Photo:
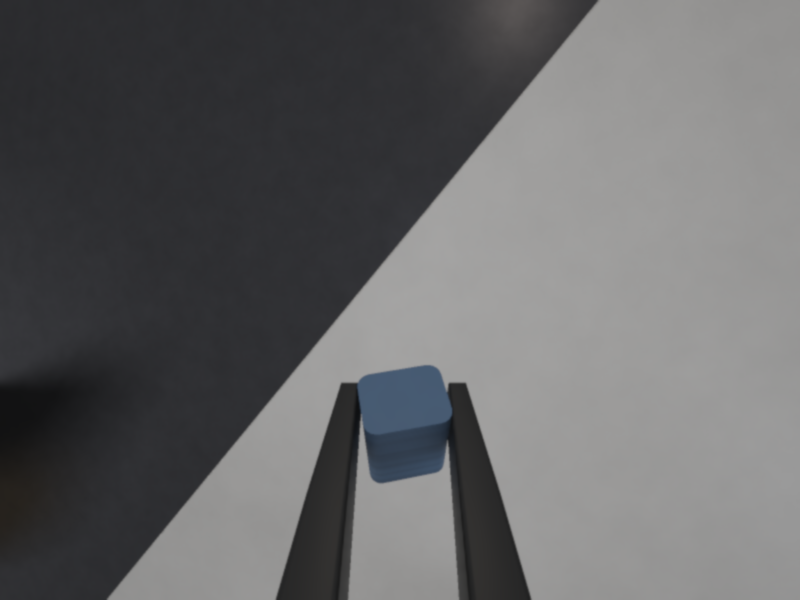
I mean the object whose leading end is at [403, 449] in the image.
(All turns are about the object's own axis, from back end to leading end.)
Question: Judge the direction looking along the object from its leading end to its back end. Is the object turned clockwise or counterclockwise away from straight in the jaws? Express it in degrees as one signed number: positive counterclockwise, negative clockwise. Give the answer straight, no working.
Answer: -11
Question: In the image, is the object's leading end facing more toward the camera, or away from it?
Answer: away
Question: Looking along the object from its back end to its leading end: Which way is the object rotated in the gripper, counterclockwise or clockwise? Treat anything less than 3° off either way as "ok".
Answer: counterclockwise
